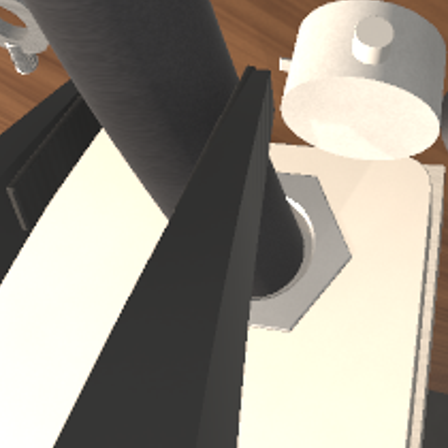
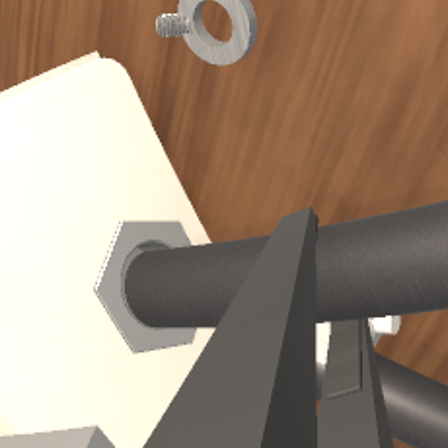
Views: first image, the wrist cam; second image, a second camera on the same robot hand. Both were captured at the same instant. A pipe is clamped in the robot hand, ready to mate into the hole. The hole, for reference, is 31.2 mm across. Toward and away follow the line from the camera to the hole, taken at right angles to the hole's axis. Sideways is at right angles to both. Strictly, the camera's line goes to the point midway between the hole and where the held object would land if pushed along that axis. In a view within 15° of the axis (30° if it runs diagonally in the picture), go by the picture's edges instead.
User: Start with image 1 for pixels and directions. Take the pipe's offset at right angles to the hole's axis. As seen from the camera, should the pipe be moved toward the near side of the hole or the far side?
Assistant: far
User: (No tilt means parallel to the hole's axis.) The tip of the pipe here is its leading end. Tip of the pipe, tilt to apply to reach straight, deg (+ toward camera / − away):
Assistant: -3°
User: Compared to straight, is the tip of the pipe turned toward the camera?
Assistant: Yes
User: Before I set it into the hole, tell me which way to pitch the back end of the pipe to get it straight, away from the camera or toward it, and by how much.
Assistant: Toward the camera by 3°
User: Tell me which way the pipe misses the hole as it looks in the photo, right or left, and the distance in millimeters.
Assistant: Left, 1.3 millimeters
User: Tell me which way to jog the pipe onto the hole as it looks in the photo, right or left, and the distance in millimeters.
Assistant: Right, 1.3 millimeters
